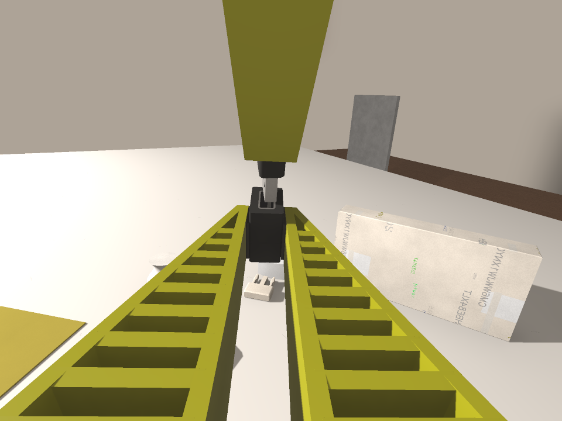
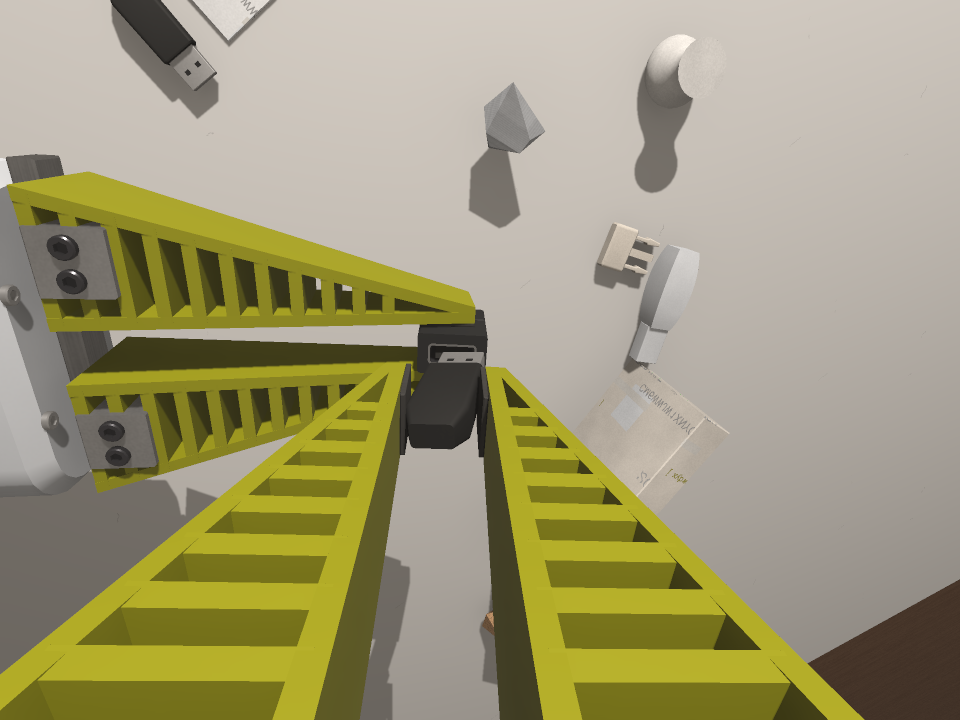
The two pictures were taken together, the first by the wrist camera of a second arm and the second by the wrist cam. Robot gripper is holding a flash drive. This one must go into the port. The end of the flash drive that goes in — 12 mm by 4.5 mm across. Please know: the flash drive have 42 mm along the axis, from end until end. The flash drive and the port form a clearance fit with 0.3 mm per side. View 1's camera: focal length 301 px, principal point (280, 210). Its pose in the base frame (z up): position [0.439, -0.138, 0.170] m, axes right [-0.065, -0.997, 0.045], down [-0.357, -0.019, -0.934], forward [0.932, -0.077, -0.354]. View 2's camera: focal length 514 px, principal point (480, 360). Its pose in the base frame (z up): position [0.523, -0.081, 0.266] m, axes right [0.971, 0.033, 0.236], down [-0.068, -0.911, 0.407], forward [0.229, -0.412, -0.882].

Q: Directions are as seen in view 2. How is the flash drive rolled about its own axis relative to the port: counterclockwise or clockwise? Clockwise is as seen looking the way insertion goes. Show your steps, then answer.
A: Across its tip, its midline runs from (443, 359) to (484, 359)
Matched to the port, that would run from (443, 356) to (484, 361)
So it's rolled about 7° counterclockwise
Final answer: counterclockwise

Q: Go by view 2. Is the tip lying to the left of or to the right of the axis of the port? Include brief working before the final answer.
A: Tip at (463, 359), port at (452, 354)
Gap along the axis ≈ 1.2 mm
Pushed straight in, it lands at (463, 357)
Its miss has a component of 11.7 px right
Scale that way ≈ 3.47 px/mm
Offset = 11.7 / 3.47 = 3.4 mm
Final answer: right

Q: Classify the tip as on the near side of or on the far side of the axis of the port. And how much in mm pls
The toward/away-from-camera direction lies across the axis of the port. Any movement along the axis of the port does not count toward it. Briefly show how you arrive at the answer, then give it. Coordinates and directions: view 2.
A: View 2: tip at (463, 359), port at (452, 354)
View 1: tip at (268, 192), port at (267, 199)
Let g be the gap along the axis, d the offset away from view 2's camera, and s the offset to the right in view 2
s ≈ 3.4 mm
In view 2 it looks 1.2 mm out along the axis: 0.4 g + 0.91 d - 0.03 s = 1.2
In view 1 it looks 2.8 mm out along the axis: 0.87 g + 0.03 d + 0.5 s = 2.8
Solving: g = 1.2 mm, d = 0.9 mm
Final answer: 0.9 mm to the far side

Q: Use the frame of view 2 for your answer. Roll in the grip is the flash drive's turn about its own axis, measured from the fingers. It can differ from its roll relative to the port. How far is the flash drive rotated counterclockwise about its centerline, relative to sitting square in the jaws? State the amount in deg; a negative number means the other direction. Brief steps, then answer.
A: Across its tip, its midline runs from (443, 359) to (484, 359)
Square in the fingers, that would run from (443, 356) to (484, 361)
So it's rolled about 7° counterclockwise
Final answer: 7
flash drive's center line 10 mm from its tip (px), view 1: (269, 171)
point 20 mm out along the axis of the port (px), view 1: (268, 149)
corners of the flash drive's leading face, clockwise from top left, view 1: (261, 183), (272, 183), (276, 202), (264, 202)
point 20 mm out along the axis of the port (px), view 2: (451, 386)
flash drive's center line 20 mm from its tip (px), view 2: (450, 390)
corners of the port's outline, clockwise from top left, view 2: (430, 345), (474, 347), (473, 363), (429, 361)
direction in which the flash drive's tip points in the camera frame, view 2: [0.14, -0.40, 0.91]
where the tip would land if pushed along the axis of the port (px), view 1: (268, 195)
